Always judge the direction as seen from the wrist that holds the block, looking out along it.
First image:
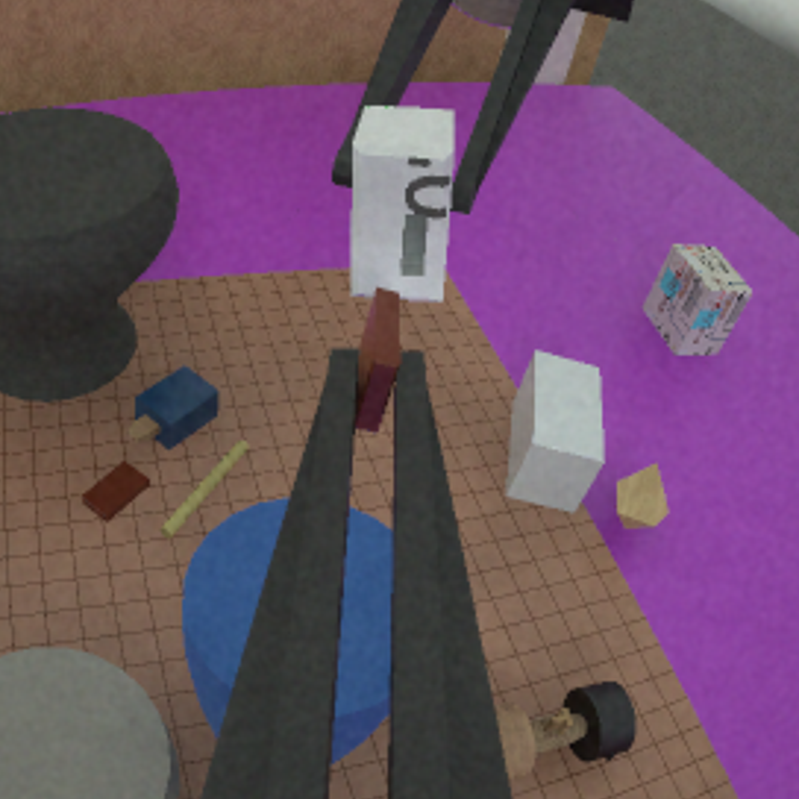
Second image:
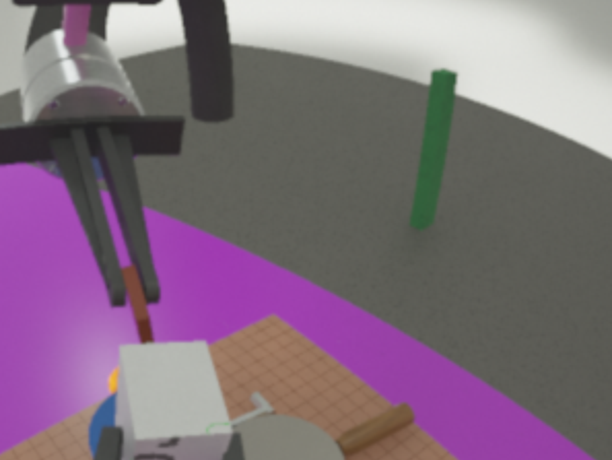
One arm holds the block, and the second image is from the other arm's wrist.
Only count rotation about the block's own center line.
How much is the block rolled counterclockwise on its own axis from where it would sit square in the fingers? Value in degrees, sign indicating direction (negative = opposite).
-12
